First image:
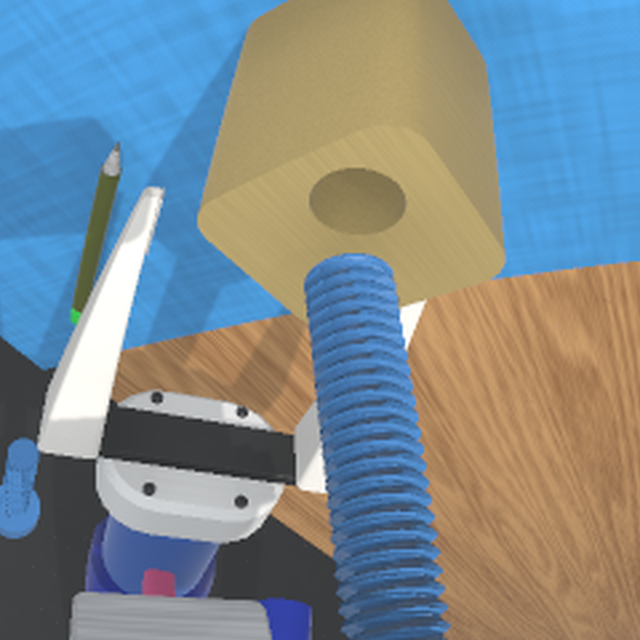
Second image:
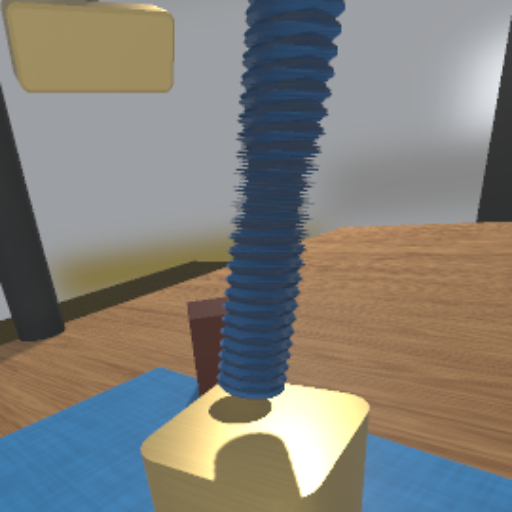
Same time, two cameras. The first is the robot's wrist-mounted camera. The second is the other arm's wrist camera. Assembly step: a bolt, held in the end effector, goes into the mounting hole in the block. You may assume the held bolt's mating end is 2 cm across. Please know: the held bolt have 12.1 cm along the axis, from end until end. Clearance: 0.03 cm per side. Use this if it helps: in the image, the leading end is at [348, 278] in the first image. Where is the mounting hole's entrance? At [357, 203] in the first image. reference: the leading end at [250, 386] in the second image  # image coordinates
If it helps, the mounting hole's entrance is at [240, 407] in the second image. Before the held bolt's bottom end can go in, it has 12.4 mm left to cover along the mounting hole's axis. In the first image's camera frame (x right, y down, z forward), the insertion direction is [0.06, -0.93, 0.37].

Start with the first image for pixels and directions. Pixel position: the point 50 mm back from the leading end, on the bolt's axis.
[378, 496]
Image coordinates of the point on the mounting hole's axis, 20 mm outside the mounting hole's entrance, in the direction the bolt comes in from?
[352, 273]
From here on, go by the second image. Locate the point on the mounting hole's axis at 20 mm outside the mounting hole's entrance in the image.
[235, 349]
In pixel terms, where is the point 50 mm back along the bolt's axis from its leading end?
[273, 190]
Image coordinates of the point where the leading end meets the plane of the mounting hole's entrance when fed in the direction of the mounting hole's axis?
[253, 422]
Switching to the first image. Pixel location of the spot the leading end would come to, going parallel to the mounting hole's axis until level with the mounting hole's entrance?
[352, 236]
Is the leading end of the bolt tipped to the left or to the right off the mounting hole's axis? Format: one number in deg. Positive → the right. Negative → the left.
-9.8
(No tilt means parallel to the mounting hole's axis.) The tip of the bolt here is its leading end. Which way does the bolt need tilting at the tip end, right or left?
Right
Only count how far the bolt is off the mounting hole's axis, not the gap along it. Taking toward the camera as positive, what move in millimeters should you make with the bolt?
11.0 mm
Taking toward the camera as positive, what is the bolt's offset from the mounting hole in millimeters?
-11.0 mm
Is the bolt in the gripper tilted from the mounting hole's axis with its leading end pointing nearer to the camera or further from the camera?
nearer
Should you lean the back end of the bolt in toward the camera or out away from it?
toward
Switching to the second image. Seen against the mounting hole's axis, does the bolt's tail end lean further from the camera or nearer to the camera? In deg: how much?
further, 1.6 degrees
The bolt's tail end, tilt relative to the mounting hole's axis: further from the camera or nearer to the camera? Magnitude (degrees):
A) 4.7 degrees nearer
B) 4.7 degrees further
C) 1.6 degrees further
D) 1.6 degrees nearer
C
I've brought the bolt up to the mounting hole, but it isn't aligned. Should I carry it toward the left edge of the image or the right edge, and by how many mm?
The left edge, 3.7 mm
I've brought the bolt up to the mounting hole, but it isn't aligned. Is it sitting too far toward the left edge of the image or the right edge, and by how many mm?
The right edge, 3.7 mm
